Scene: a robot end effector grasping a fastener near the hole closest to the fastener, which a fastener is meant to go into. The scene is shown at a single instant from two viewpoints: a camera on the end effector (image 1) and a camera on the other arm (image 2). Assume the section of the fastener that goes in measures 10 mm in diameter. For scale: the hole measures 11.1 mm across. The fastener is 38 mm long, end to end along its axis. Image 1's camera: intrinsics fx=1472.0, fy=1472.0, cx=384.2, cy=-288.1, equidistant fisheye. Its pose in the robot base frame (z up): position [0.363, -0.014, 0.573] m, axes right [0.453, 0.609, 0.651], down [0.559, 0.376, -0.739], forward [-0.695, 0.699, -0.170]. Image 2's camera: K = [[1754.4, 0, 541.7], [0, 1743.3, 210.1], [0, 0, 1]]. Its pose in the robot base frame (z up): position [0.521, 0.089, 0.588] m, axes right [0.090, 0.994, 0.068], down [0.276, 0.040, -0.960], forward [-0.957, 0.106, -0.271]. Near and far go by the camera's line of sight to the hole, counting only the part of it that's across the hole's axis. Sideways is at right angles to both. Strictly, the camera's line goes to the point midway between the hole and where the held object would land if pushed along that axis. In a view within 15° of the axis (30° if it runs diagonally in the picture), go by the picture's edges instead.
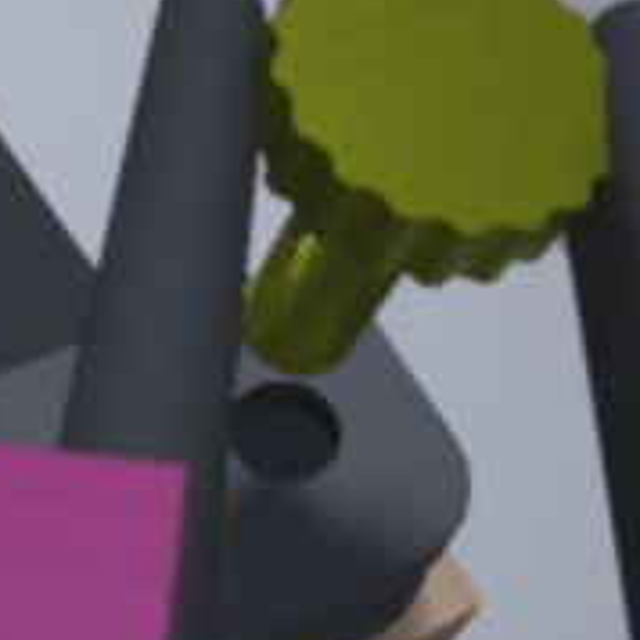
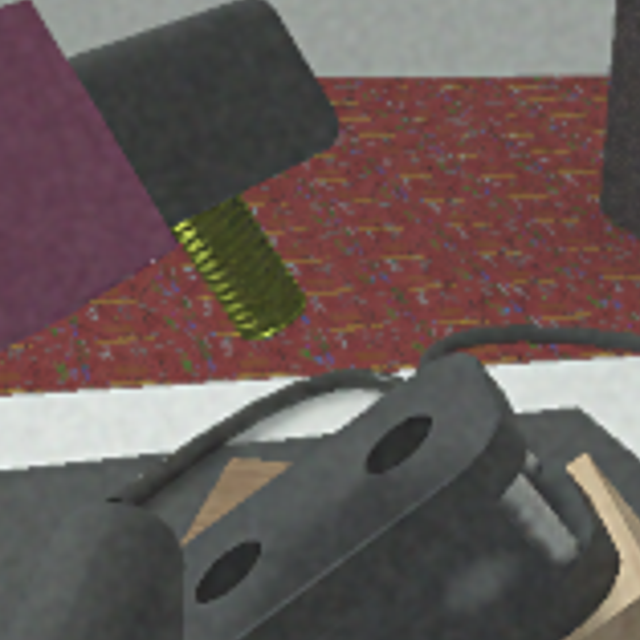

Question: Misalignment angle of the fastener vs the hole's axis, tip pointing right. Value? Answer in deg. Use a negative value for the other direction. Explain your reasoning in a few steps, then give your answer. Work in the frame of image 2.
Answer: Tip at (274, 318)
10 mm back along its center line: (235, 257)
If it were straight, that would be at (225, 260)
The difference has a component of 9.9 px right
At about 8.07 px/mm, that's 9.9 / 8.07 = 1.2 mm
Its tail end leans asin(1.2 / 10) = 7° that way, so its tip points left
Answer: -7
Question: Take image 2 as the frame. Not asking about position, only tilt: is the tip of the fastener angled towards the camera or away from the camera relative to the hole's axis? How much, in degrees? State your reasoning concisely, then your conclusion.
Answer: If it were straight, the fastener would be seen about 72° from end-on
It's seen about 66° from end-on
Its tail end leans 72 - 66 = 6° towards the camera, so its tip points away from the camera
Answer: 6° away
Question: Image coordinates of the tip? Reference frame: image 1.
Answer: (294, 326)
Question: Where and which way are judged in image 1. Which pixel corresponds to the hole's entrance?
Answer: (284, 430)
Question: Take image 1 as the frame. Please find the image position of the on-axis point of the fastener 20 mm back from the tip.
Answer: (368, 208)
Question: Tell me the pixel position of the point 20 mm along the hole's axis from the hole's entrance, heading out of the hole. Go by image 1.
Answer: (307, 342)
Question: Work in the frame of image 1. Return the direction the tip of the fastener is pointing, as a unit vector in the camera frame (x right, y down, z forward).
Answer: [-0.31, 0.74, 0.60]
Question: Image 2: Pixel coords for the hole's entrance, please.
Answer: (398, 444)
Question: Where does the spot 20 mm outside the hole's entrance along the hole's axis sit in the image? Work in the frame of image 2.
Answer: (305, 334)
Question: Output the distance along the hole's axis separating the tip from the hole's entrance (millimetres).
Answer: 24.1
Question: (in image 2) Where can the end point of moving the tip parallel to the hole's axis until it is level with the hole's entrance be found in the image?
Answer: (387, 450)
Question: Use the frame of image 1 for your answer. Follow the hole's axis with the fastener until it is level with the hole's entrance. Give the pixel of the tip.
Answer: (268, 435)
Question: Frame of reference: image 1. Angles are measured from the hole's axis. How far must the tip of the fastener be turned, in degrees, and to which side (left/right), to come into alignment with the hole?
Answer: 9 degrees, right
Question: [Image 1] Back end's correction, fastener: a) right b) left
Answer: b
